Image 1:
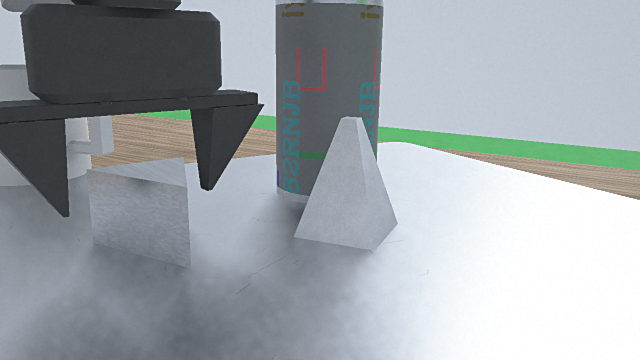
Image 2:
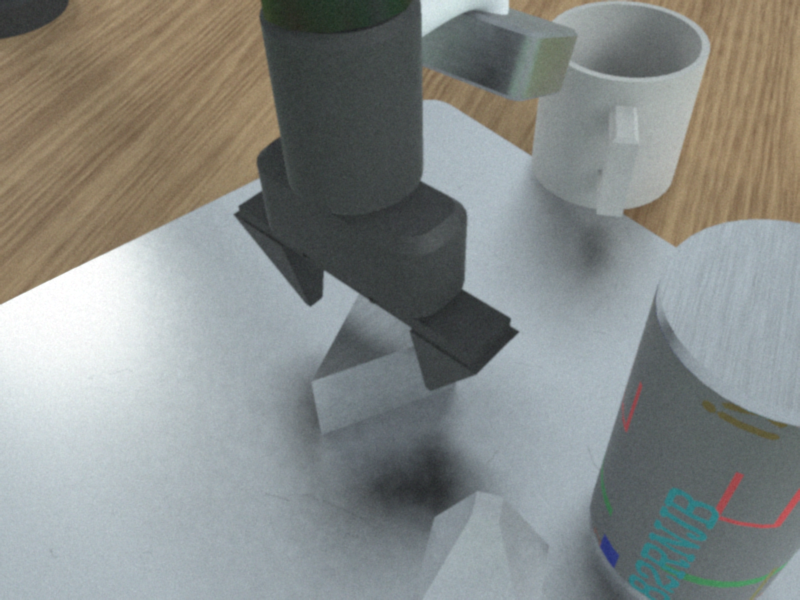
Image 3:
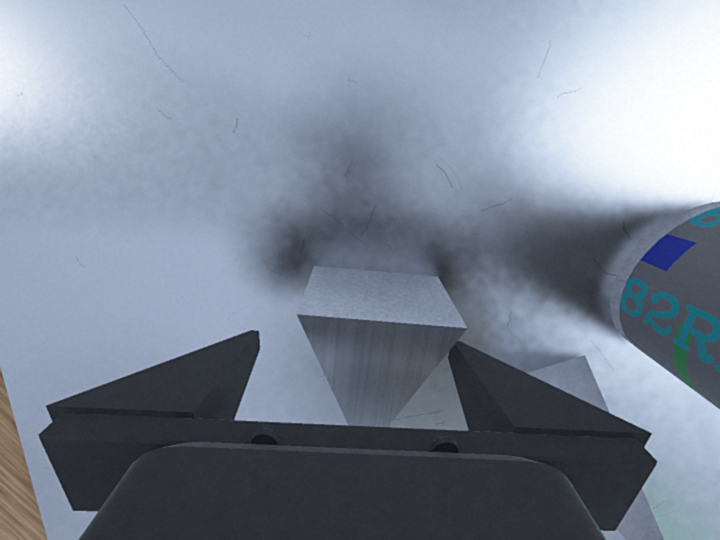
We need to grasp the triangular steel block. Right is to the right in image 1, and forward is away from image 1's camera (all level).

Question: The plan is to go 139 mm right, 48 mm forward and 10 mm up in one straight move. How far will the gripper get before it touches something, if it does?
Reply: About 27 mm
